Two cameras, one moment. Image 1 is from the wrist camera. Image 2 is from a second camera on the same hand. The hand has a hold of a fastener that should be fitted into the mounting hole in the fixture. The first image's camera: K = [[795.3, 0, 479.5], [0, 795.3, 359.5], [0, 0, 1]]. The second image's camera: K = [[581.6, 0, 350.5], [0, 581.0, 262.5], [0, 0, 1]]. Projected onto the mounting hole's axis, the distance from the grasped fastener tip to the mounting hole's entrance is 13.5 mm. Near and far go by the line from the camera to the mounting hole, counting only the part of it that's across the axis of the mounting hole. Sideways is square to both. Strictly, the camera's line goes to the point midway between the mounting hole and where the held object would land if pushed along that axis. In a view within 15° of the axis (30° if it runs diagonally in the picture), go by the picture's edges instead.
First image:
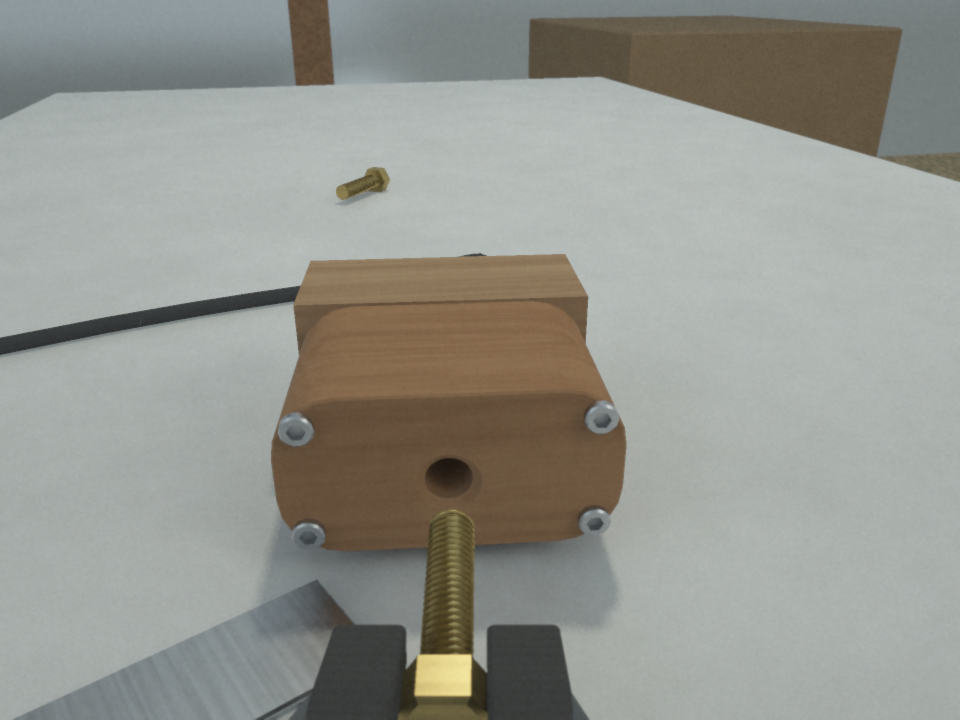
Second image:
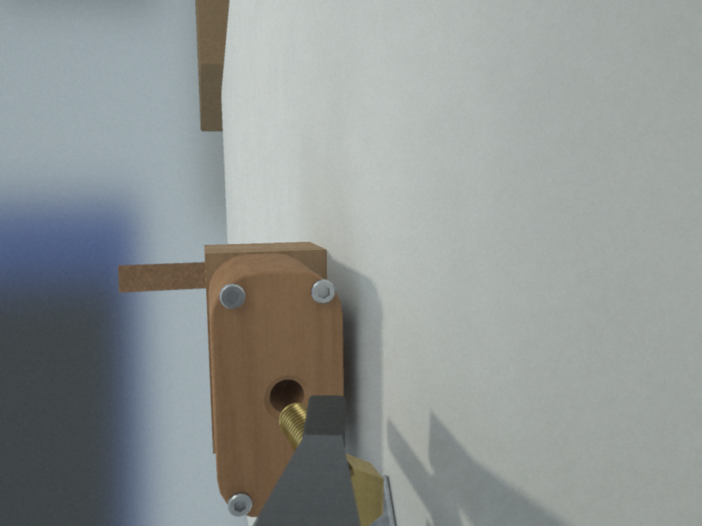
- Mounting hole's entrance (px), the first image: (449, 483)
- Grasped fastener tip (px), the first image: (451, 525)
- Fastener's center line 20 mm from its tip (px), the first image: (448, 620)
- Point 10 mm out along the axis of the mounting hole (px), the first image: (451, 515)
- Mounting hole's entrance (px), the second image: (287, 398)
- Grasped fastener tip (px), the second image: (294, 417)
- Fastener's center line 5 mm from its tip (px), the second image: (300, 426)
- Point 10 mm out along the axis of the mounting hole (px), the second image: (293, 412)
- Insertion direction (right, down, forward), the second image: [-0.25, -0.12, 0.96]
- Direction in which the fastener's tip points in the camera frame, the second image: [-0.37, -0.18, 0.91]
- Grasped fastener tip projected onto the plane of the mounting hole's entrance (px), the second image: (286, 398)
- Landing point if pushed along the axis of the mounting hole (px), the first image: (449, 481)
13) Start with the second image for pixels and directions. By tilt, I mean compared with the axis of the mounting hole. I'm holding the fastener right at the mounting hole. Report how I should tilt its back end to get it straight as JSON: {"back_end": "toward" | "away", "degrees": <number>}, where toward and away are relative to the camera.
{"back_end": "toward", "degrees": 6}
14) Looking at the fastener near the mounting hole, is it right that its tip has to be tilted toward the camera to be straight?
No
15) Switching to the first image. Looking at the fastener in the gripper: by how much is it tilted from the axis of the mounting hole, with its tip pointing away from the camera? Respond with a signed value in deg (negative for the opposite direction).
-7
